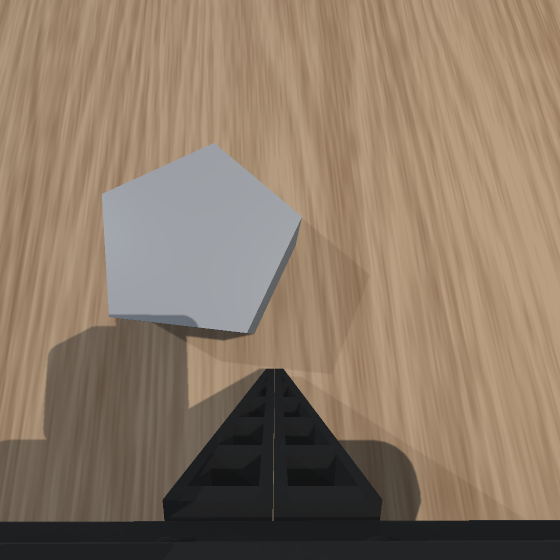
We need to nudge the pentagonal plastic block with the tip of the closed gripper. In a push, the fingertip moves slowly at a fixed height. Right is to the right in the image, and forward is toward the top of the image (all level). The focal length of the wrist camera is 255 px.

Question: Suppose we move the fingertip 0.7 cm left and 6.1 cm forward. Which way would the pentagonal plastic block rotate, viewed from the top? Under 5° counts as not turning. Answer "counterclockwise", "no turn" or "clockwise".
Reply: counterclockwise

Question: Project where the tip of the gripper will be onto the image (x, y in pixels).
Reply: [259, 245]

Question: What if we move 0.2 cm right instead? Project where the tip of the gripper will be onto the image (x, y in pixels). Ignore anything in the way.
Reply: [279, 384]
